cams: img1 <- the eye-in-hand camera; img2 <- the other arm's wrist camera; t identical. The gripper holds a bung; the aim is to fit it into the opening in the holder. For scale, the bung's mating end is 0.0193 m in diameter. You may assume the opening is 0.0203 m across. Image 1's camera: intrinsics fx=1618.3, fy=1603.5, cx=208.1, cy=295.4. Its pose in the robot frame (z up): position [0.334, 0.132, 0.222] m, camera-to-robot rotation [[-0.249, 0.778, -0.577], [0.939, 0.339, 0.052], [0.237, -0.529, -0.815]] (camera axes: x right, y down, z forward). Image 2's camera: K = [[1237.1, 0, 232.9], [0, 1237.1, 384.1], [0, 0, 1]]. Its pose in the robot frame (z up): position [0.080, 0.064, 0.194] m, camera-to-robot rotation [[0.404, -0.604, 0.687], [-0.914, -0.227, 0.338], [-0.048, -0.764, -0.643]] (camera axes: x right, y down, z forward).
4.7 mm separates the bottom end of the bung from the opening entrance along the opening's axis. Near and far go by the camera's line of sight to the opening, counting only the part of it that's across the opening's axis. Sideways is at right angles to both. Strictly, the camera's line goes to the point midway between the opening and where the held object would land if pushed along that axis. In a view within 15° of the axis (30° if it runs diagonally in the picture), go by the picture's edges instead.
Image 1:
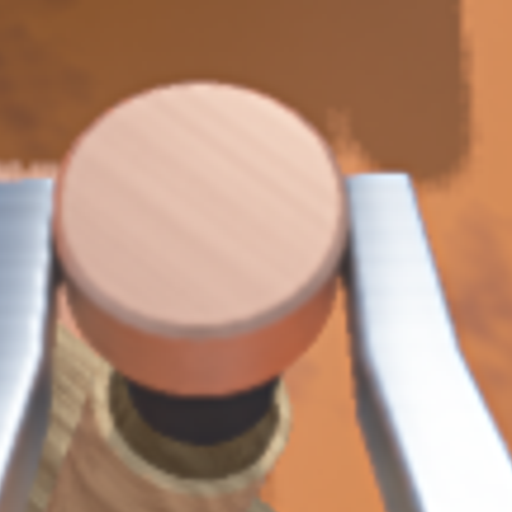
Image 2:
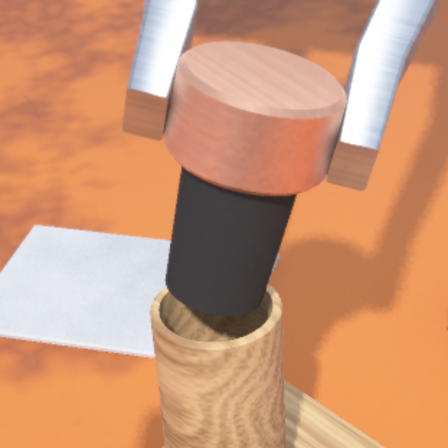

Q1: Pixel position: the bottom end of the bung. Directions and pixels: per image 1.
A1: (202, 374)
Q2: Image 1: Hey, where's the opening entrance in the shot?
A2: (194, 401)
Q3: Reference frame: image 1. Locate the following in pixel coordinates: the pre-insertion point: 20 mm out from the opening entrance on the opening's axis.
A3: (238, 311)
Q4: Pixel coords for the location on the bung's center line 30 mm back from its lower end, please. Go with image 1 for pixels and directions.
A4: (200, 250)
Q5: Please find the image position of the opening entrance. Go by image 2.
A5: (215, 306)
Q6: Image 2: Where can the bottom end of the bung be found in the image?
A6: (214, 288)
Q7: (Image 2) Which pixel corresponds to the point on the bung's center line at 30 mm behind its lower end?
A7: (251, 130)
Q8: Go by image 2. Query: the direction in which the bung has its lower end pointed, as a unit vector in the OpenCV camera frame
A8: [-0.21, 0.80, 0.57]
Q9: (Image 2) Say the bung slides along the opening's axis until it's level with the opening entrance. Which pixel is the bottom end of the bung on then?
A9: (215, 310)
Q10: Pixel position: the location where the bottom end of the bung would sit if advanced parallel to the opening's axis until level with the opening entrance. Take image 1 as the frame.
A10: (192, 394)
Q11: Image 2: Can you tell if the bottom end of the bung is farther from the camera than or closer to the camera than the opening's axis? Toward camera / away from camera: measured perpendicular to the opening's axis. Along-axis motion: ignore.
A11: Closer
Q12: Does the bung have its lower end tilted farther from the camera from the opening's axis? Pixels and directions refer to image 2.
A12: No
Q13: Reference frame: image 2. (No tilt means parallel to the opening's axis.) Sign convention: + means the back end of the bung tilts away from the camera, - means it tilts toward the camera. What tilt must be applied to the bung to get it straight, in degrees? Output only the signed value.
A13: -4
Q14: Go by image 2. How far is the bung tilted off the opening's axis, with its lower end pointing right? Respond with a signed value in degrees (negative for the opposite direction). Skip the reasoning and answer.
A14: -15
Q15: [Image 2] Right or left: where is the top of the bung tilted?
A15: right
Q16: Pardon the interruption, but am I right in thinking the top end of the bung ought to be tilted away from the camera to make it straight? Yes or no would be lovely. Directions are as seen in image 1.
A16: Yes
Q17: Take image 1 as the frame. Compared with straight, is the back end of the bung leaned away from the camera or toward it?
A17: Toward the camera
